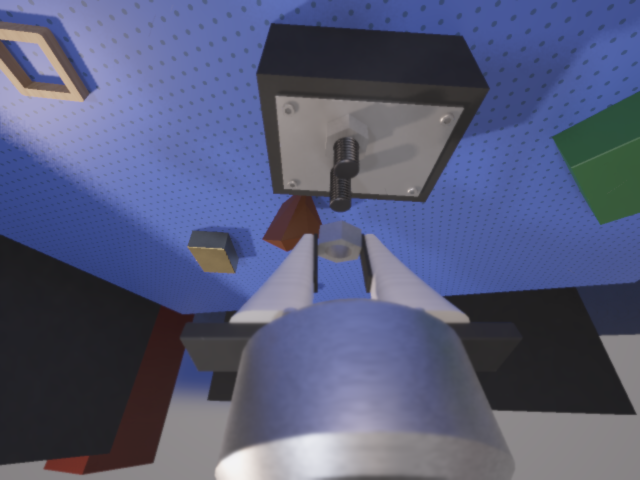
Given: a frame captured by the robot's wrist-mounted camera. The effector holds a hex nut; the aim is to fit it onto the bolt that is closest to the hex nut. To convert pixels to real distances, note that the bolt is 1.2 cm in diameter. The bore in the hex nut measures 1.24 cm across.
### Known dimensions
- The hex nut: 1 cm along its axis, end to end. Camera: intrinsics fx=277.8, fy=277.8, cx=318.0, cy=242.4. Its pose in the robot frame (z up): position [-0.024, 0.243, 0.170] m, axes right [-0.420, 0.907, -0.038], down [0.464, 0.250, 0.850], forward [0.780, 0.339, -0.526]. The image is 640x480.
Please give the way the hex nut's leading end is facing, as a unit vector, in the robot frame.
[-0.02, 0.04, -1.00]
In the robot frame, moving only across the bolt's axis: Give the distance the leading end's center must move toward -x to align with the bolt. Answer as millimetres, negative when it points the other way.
-1.8
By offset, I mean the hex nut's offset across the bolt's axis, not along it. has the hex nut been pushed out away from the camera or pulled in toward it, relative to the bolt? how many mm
pulled in toward the camera, 2.3 mm
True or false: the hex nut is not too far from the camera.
True
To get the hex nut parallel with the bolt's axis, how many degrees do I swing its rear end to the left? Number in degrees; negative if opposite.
-2
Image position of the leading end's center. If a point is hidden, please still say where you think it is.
[339, 233]
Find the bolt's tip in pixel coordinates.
[340, 206]
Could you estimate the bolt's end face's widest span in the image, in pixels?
22 px
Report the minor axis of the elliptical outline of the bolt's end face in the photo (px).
14 px
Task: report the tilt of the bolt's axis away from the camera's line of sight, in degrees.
51 deg
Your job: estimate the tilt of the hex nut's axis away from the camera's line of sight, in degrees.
56 deg
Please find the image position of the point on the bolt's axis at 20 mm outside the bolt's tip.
[340, 238]
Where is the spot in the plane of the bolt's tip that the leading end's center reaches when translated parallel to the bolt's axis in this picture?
[339, 203]
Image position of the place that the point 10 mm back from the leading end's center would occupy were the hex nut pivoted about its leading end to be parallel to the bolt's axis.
[339, 251]
